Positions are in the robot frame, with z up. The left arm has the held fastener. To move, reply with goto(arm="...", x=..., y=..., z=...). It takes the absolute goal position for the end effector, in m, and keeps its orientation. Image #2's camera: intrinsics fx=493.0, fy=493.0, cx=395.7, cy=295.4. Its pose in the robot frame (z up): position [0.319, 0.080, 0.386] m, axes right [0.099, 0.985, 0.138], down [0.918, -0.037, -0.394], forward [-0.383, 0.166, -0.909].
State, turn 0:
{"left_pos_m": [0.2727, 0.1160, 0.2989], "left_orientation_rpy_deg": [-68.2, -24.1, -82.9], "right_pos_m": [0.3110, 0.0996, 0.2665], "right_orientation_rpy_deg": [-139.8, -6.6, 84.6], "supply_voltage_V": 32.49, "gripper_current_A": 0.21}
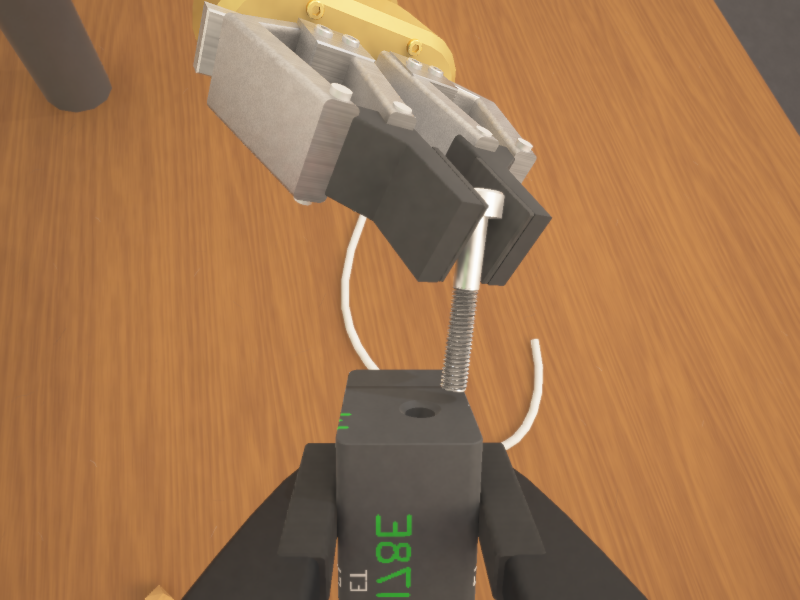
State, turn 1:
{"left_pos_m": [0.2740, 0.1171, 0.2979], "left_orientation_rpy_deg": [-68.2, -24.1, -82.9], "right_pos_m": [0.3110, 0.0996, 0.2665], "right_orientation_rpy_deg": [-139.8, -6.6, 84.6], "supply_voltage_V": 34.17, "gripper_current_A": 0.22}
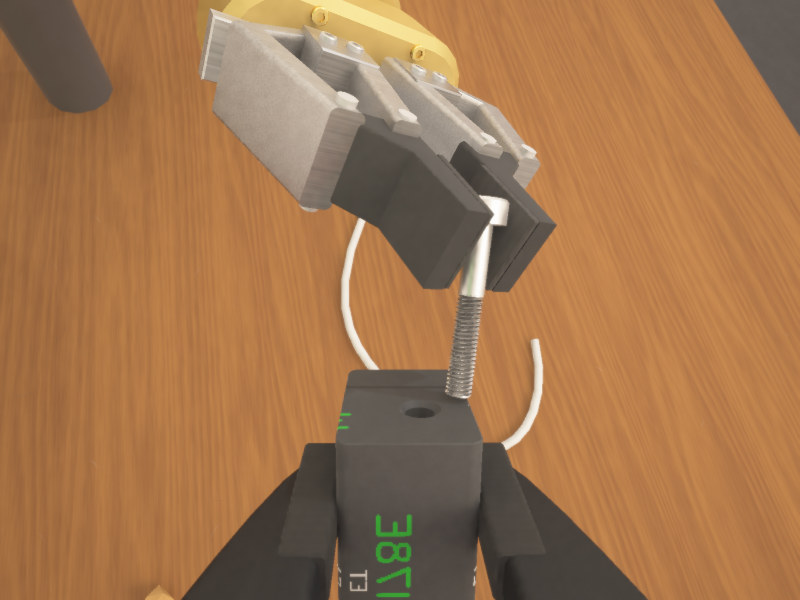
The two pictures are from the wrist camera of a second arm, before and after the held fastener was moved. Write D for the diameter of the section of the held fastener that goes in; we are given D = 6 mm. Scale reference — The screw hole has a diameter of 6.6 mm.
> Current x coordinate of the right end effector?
0.3110 m
